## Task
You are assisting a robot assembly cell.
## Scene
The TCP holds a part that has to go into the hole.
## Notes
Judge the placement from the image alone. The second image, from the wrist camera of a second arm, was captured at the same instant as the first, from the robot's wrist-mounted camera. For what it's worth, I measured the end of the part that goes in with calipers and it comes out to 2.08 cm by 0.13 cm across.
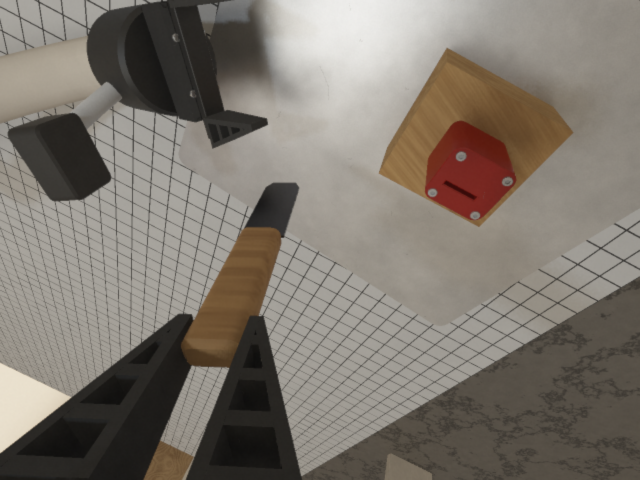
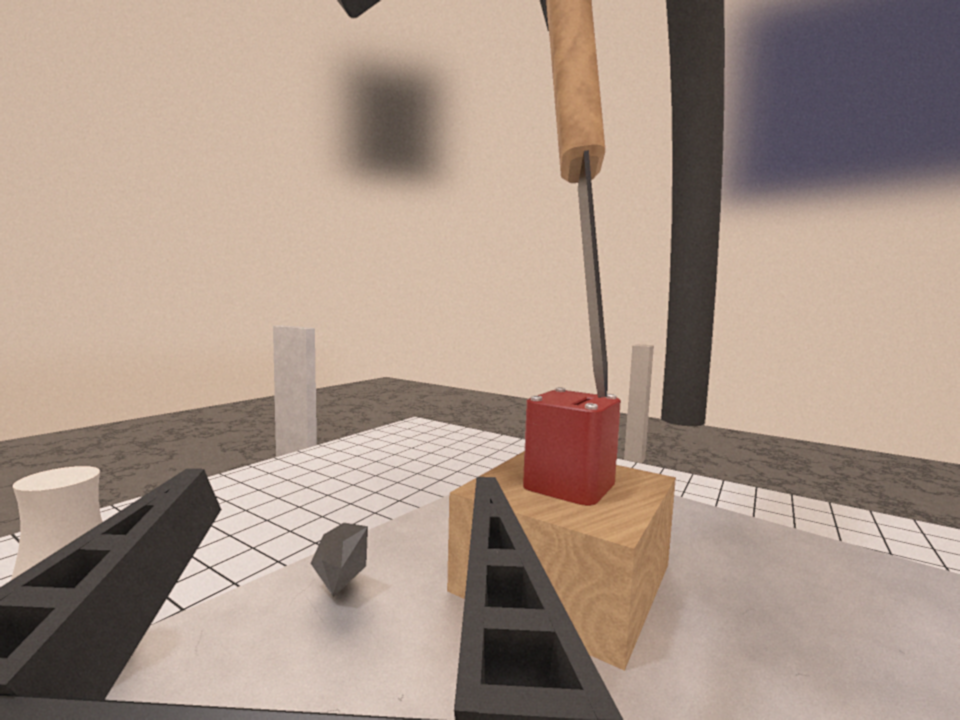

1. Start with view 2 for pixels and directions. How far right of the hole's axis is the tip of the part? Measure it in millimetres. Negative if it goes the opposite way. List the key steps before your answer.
Tip at [602, 397], hole at [582, 400]
Gap along the axis ≈ 23.4 mm
Pushed straight in, it lands at [597, 479]
Its miss has a component of 17.9 px right
Scale that way ≈ 2.61 px/mm
Offset = 17.9 / 2.61 = 6.9 mm
=> 6.9
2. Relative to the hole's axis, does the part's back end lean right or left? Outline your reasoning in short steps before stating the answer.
Tip at [602, 397]
50 mm back along its center line: [587, 221]
If it were straight, that would be at [614, 208]
The difference has a component of 26.7 px left
At about 3.79 px/mm, that's 26.7 / 3.79 = 7.0 mm
Its back end leans asin(7.0 / 50) = 8° that way, so its tip points right
=> Left
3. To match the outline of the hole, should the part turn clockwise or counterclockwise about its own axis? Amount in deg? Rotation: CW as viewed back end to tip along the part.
25 deg clockwise
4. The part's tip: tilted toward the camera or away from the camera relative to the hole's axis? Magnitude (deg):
12 deg toward
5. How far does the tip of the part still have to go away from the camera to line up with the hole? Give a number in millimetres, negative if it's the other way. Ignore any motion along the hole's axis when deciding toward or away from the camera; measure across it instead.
107.8
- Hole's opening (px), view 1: [460, 190]
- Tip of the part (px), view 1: [284, 183]
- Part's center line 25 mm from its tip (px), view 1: [277, 199]
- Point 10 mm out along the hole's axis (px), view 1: [460, 199]
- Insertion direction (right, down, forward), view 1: [0.27, -0.59, 0.76]
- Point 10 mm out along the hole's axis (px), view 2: [583, 381]
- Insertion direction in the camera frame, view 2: [-0.03, 0.99, 0.12]
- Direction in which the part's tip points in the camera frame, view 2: [0.06, 0.99, -0.11]
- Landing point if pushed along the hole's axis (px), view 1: [296, 166]
